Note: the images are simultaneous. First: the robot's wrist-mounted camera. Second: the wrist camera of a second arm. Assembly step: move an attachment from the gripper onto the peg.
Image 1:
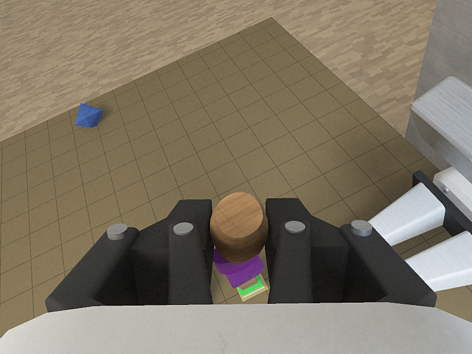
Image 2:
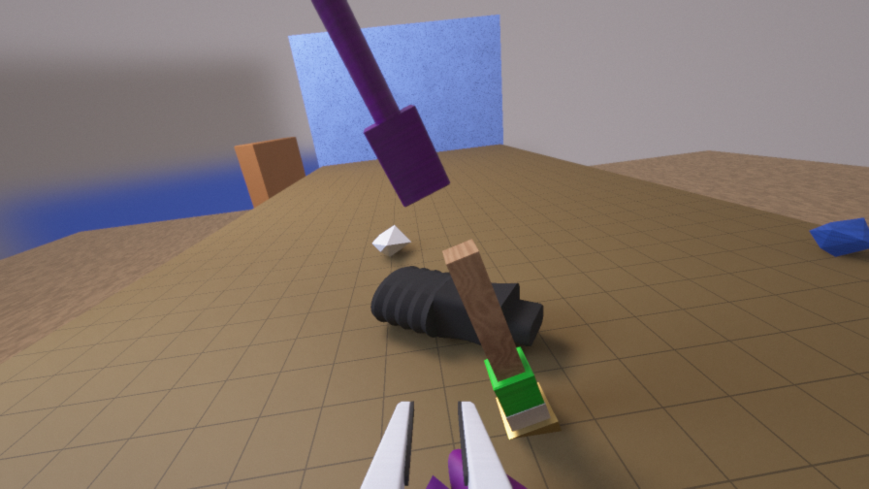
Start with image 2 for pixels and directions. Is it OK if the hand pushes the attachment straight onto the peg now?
Not yet. Swing the attachment's back end 3° right and 4° farther from the camera, pivoting on its leading end. Roll it 4° clockwise, as seen from its back end. Shift the attachment 3.1 mm right and 2.0 mm farther from the camera. Then guide it straight on.

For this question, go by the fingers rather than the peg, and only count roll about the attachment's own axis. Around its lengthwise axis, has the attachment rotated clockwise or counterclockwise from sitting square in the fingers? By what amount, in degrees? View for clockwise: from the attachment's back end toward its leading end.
28° counterclockwise

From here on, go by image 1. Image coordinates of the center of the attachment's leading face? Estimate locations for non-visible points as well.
(239, 266)

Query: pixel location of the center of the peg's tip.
(238, 268)

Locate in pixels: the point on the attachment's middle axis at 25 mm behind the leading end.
(239, 260)

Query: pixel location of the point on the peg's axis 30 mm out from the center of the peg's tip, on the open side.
(232, 261)

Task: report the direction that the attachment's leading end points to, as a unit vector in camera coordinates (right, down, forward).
[0.01, 0.34, 0.94]

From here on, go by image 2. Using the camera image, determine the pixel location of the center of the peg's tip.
(459, 251)

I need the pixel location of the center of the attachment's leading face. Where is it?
(424, 189)

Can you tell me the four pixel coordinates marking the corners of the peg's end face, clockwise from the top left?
(442, 251), (472, 238), (478, 251), (446, 264)

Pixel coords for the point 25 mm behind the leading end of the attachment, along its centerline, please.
(387, 116)

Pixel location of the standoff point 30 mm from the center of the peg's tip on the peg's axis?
(428, 175)

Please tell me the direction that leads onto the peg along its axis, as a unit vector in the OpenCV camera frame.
[0.38, 0.85, 0.37]

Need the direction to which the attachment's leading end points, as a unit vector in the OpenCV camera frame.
[0.42, 0.80, 0.43]

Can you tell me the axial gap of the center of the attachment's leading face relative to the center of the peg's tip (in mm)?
26.5

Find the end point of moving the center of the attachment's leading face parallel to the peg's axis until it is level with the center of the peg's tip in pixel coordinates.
(452, 256)

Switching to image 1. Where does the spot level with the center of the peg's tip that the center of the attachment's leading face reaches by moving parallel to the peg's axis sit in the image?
(244, 272)

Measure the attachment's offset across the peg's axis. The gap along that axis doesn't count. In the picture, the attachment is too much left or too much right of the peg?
Too much right

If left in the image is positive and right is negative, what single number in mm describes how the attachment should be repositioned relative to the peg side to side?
+3.1 mm
